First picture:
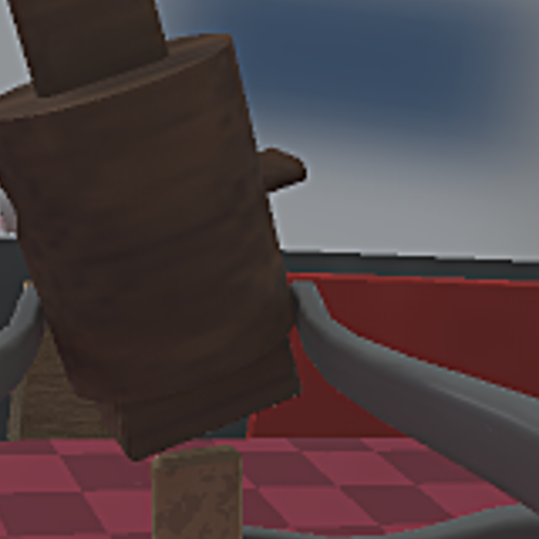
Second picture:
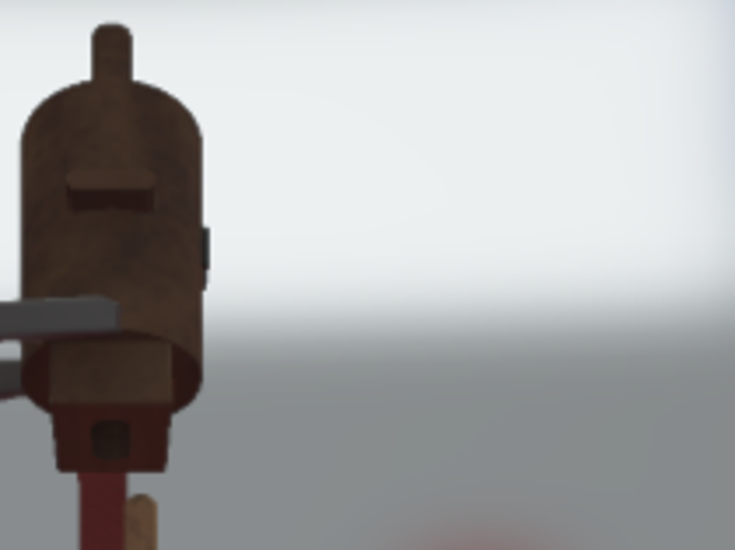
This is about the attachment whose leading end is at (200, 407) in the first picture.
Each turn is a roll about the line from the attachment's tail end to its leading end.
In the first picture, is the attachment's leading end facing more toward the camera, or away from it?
Away

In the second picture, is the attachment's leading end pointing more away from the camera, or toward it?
Toward

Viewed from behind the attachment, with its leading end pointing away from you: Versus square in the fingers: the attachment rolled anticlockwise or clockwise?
Anticlockwise
